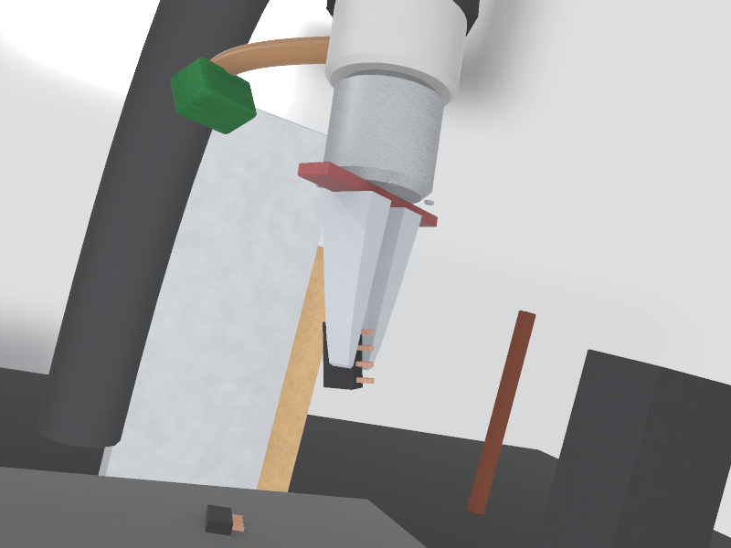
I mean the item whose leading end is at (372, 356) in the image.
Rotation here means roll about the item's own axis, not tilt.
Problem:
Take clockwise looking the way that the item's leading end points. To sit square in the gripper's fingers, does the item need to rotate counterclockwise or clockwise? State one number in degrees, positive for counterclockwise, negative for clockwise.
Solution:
10
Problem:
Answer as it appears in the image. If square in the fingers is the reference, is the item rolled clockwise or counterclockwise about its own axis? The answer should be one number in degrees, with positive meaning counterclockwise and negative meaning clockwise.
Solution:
10
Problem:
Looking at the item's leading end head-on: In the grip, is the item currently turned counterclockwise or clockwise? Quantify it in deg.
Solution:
Counterclockwise, 10 degrees
